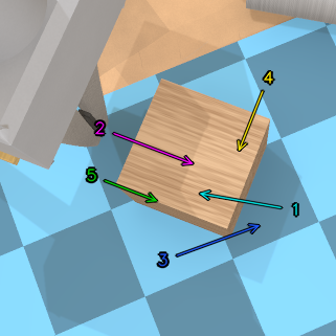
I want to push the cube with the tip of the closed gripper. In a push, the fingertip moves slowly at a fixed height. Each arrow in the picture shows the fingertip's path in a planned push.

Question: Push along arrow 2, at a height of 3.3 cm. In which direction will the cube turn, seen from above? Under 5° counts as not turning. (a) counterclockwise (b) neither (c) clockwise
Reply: b

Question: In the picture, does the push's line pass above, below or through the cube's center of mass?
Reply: Through it

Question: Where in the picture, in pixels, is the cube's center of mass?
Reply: [198, 163]
